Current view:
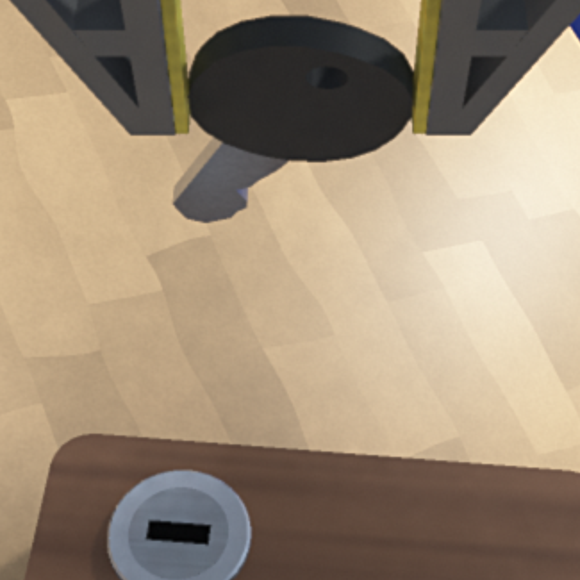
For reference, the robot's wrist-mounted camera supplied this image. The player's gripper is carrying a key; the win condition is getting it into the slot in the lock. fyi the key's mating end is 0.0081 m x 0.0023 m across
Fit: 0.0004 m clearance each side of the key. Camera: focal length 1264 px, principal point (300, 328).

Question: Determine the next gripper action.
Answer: Tilt the key's back end 21° left and 19° away from the camera, pivoting on its tip. Turn it 5° clockwise, as seen from its back end. Shift the key 8 mm left and 20 mm towards the camera. Then push it straight in.
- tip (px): (197, 212)
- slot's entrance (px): (178, 532)
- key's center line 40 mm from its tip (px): (339, 50)
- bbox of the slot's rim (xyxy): [145, 519, 211, 545]
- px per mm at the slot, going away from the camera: 6.5
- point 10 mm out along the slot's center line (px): (172, 500)
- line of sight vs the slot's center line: 26°
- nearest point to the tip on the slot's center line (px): (146, 358)
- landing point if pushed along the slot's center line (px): (217, 403)
